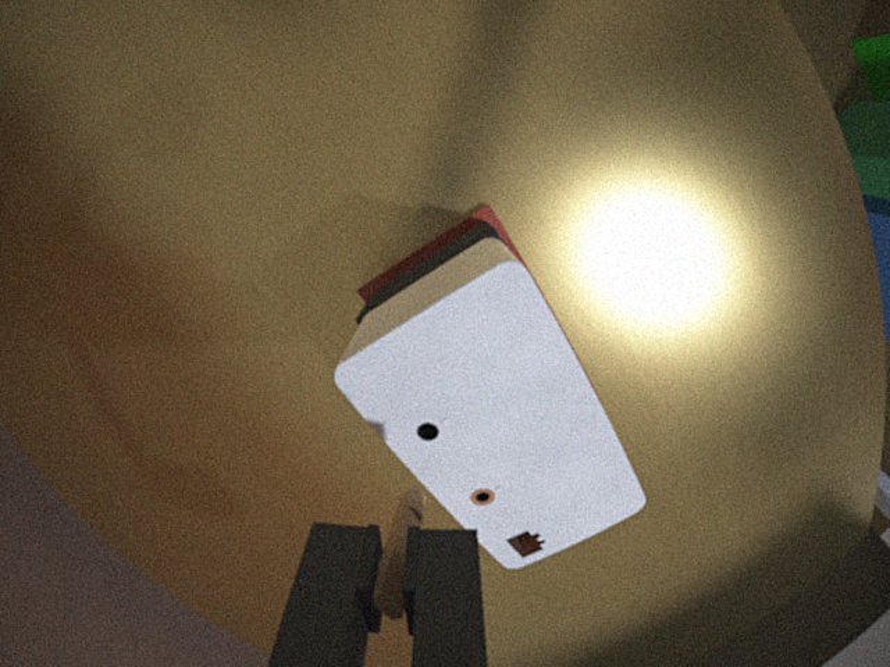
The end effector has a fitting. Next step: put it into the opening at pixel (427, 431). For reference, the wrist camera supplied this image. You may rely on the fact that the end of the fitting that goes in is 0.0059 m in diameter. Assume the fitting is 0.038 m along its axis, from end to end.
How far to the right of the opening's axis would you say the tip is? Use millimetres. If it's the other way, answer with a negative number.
-1.8
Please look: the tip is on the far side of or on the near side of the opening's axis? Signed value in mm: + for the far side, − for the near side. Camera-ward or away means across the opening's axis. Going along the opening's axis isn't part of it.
+12.4
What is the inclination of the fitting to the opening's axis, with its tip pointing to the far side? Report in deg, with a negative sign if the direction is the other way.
+1
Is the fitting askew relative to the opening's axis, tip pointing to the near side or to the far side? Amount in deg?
1° to the far side
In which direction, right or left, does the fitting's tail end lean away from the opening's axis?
left
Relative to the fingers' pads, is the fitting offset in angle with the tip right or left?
right
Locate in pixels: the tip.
[416, 489]
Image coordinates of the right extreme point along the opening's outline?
[439, 432]
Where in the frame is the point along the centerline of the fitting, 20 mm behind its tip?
[402, 545]
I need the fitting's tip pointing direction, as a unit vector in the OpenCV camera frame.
[0.11, -0.32, 0.94]
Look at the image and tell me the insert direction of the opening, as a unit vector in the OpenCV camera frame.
[0.00, -0.36, 0.93]
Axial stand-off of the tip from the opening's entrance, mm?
9.9 mm
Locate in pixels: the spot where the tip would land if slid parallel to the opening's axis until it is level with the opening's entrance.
[418, 466]
